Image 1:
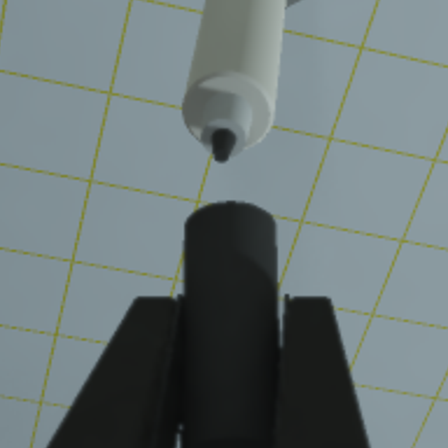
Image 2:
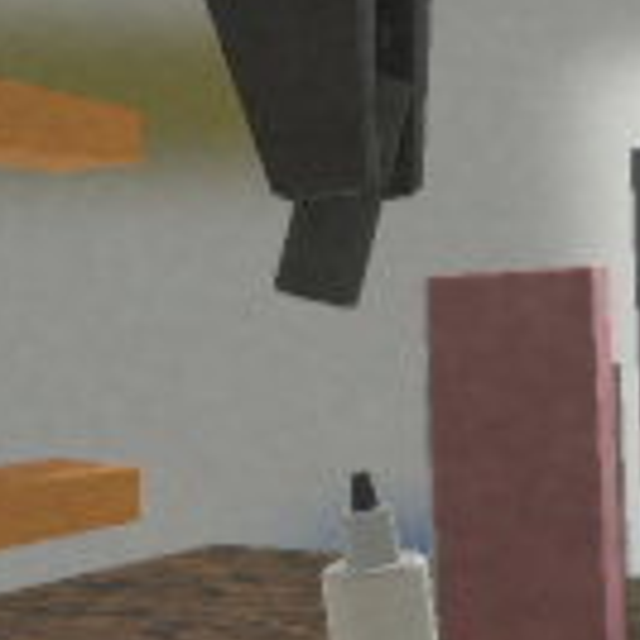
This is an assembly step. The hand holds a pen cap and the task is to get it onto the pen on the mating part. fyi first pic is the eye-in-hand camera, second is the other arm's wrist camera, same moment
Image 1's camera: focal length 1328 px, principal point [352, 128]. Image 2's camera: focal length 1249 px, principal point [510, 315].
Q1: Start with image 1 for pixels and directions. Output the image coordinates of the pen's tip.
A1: [221, 156]
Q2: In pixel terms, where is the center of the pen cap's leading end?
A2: [230, 225]
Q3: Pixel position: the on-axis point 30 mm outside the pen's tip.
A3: [200, 280]
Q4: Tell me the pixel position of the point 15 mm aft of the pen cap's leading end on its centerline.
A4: [231, 328]
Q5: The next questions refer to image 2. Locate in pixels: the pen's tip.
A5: [360, 472]
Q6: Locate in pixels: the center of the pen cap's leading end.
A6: [315, 298]
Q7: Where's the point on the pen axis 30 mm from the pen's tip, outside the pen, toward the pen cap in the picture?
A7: [330, 254]
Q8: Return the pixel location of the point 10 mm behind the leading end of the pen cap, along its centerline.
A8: [332, 229]
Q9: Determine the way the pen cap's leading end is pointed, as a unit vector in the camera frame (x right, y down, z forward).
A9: [-0.25, 0.97, 0.05]
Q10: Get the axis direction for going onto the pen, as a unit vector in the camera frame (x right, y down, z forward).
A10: [0.14, 0.99, 0.01]
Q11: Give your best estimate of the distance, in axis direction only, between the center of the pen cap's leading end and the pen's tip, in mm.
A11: 24.4
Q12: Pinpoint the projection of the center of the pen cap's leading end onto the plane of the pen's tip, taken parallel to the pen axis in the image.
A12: [339, 471]
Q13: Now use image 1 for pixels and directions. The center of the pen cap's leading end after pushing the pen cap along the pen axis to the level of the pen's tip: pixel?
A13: [243, 129]
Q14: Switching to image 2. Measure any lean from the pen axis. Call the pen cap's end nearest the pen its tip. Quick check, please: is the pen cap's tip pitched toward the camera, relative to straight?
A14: No
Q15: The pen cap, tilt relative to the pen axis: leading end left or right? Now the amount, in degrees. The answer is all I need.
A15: 21° left
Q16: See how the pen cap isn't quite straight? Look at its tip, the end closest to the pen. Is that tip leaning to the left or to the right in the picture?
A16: Left
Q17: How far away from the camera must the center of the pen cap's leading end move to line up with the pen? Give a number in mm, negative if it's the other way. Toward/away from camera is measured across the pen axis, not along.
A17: -5.0
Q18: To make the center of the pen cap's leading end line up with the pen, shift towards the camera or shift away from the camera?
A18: towards
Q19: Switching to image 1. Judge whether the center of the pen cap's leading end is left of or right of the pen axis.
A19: right
